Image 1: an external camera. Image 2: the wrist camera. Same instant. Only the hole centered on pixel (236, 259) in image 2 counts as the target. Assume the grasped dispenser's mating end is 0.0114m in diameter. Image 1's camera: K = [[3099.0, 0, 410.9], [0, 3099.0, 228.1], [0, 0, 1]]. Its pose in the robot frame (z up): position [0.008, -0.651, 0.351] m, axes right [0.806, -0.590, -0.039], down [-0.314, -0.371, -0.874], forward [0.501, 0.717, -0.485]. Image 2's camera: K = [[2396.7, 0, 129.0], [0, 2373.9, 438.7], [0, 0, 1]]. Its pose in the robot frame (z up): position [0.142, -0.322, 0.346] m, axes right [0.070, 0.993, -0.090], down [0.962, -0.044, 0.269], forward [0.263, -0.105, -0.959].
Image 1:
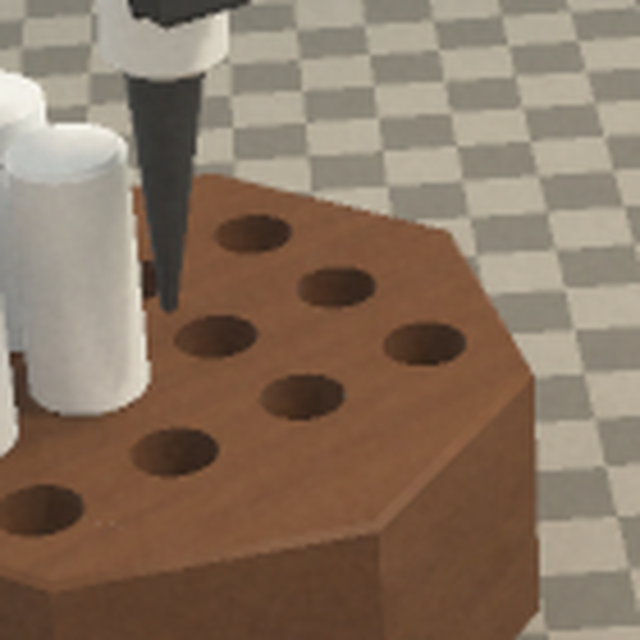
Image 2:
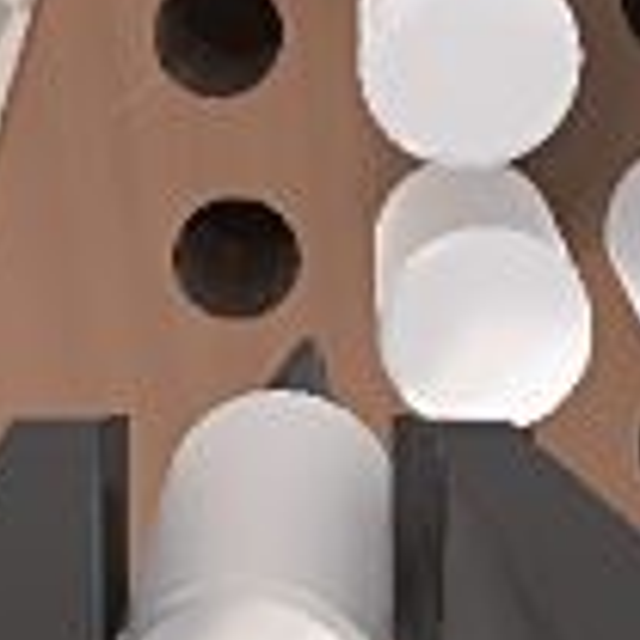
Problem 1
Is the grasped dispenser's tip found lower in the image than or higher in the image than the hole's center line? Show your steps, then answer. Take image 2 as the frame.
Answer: Leading end at [307, 350], hole at [236, 259]
Gap along the axis ≈ 17.9 mm
Pushed straight in, it lands at [311, 307]
Its miss has a component of 47.2 px down in the image
Scale that way ≈ 10.01 px/mm
Offset = 47.2 / 10.01 = 4.7 mm
Answer: lower

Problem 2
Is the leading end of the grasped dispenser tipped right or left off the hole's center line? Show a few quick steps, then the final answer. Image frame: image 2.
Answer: Leading end at [307, 350]
50 mm back along its center line: [272, 548]
If it were straight, that would be at [294, 515]
The difference has a component of 21.2 px left
At about 14.28 px/mm, that's 21.2 / 14.28 = 1.5 mm
Its tail end leans asin(1.5 / 50) = 2° that way, so its leading end points right
Answer: right

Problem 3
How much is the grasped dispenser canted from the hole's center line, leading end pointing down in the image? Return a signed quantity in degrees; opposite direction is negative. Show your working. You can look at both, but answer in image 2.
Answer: Leading end at [307, 350]
50 mm back along its center line: [272, 548]
If it were straight, that would be at [294, 515]
The difference has a component of 34.6 px down in the image
At about 13.45 px/mm, that's 34.6 / 13.45 = 2.6 mm
Its tail end leans asin(2.6 / 50) = 3° that way, so its leading end points up in the image
Answer: -3
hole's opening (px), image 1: [174, 452]
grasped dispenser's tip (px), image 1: [169, 308]
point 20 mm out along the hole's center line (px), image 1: [163, 328]
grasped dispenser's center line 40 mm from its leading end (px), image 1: [163, 46]
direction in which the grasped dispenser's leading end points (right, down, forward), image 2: [0.12, -0.32, 0.94]
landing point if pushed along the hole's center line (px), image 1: [179, 418]

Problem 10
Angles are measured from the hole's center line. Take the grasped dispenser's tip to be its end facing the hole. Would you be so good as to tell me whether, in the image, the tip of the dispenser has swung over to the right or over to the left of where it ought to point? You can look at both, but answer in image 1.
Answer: It has swung 3° over to the left.

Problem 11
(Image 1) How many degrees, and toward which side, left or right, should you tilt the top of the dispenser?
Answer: 3 degrees, left
